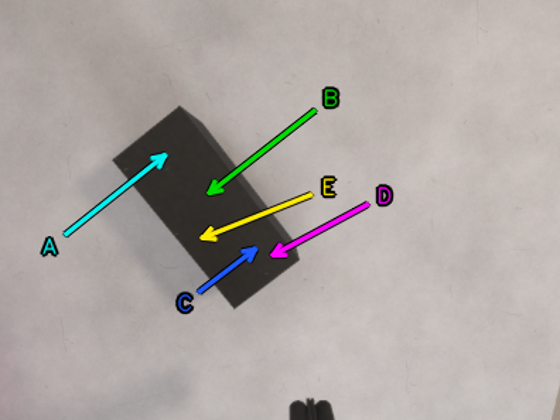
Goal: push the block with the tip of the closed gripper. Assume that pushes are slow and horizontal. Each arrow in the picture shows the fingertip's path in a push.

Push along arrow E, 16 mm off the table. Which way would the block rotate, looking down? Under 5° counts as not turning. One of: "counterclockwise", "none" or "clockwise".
clockwise
